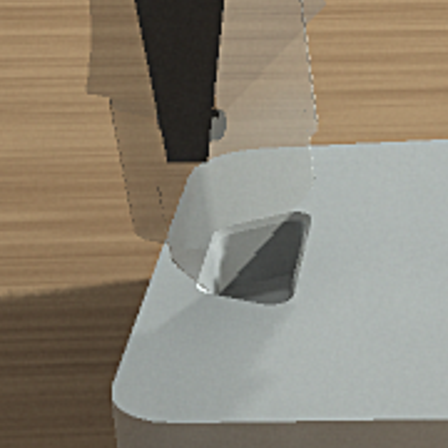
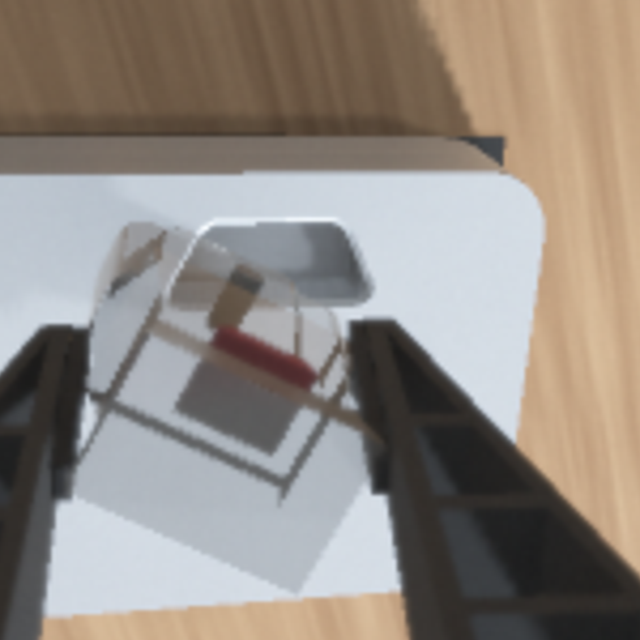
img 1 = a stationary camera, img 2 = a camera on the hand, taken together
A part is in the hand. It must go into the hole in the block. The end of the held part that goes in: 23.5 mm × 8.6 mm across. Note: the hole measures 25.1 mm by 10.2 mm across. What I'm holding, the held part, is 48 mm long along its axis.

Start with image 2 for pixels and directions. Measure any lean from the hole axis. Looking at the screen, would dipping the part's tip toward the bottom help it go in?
No
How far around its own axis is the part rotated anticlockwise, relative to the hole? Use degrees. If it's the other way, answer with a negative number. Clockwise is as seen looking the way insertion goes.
-24
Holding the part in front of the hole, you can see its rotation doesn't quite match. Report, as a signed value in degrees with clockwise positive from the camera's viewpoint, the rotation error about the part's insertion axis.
+24 degrees
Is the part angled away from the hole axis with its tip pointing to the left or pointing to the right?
Right
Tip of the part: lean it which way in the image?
Left
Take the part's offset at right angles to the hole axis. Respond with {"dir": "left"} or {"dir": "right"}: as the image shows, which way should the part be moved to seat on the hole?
{"dir": "right"}
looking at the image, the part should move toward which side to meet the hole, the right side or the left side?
the right side
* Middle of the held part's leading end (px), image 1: (236,233)
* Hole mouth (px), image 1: (253,257)
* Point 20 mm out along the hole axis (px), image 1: (238,99)
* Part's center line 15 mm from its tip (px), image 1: (218,123)
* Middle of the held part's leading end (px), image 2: (218,282)
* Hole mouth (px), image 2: (273,264)
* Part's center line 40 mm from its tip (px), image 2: (222,430)
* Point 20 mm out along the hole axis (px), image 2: (318,327)
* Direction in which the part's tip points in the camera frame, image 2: [-0.03, -0.33, 0.94]
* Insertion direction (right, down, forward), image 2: [-0.23, -0.35, 0.91]
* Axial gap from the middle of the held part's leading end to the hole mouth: 0.69 cm
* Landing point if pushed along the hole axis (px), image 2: (206,262)
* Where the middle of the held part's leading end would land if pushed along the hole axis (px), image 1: (241,287)
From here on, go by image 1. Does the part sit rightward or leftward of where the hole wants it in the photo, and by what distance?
Leftward, 1.8 mm
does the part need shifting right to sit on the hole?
yes
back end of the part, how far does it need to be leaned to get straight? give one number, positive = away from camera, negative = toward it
+12°
